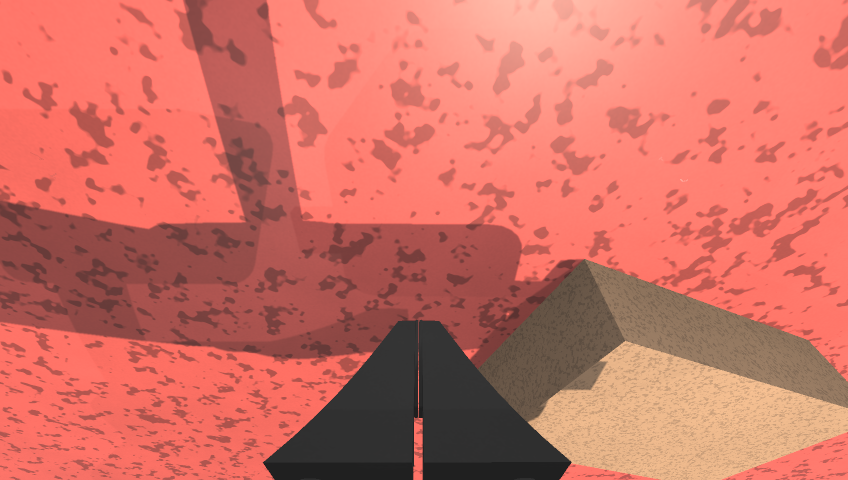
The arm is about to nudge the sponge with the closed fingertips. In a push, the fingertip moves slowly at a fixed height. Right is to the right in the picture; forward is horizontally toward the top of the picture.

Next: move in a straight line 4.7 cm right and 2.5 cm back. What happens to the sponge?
It slides along with almost no turn.

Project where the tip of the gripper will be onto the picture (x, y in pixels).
(559, 371)
